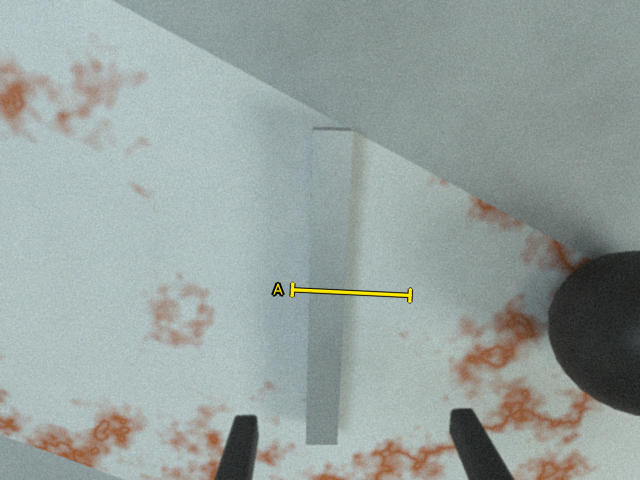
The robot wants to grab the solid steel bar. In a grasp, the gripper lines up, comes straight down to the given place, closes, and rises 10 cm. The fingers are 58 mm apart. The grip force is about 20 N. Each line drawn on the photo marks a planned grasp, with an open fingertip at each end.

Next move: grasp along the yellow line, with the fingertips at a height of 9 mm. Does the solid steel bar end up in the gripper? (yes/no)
yes

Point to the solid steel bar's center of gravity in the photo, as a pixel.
[326, 298]
